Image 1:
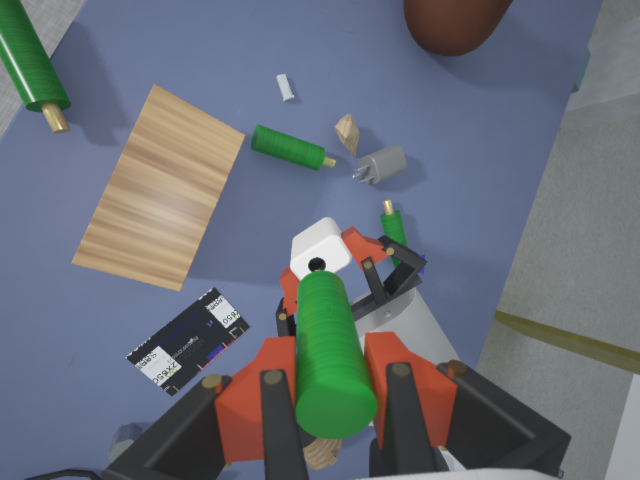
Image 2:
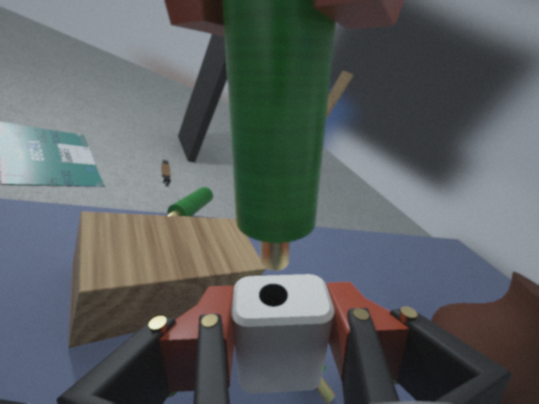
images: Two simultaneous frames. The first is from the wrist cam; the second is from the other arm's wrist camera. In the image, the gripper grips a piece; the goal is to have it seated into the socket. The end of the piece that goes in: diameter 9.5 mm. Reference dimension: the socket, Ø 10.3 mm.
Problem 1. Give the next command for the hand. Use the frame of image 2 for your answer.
It's lined up and straight, so guide it straight in.
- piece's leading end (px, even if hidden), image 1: (319,277)
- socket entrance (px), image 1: (317,265)
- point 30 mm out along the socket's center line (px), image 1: (320,290)
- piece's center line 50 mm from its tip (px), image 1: (326,335)
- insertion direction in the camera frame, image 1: [-0.07, -0.33, 0.94]
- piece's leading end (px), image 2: (275,261)
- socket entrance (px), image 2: (273,294)
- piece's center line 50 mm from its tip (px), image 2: (278,96)
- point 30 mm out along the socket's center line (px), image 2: (274,224)
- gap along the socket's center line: 16 mm
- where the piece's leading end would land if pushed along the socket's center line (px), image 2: (274,294)
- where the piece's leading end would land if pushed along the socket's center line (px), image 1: (317,265)
